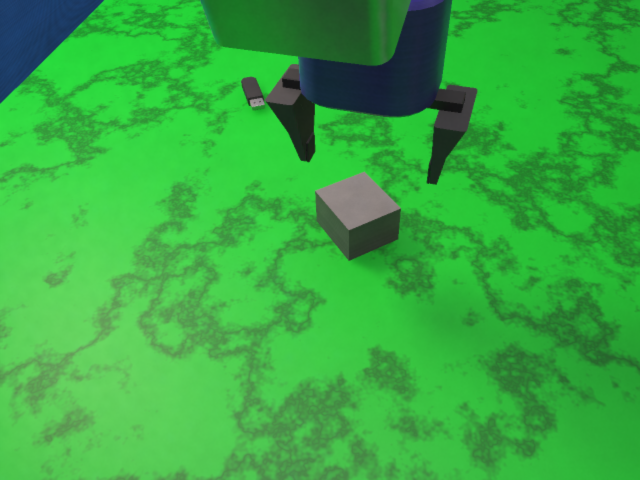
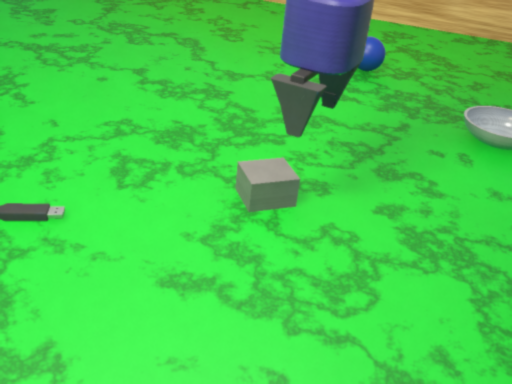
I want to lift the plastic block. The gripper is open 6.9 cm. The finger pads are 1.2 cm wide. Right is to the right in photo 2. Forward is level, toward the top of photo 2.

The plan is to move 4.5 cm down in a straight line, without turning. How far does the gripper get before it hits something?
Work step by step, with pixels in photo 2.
Path of the gripper's tip: (312, 120) to (305, 165)
Height above the table: 8.3 cm to 3.8 cm
Nothing is in the way.
Answer: All the way
